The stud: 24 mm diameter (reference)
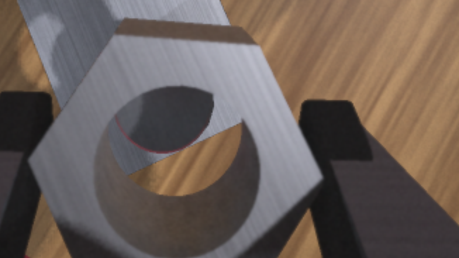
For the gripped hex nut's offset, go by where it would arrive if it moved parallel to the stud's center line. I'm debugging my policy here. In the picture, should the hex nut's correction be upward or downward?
Downward
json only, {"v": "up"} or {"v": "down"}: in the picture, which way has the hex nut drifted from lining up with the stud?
{"v": "up"}
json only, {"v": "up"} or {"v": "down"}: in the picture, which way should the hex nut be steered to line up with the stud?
{"v": "down"}
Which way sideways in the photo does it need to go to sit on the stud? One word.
left
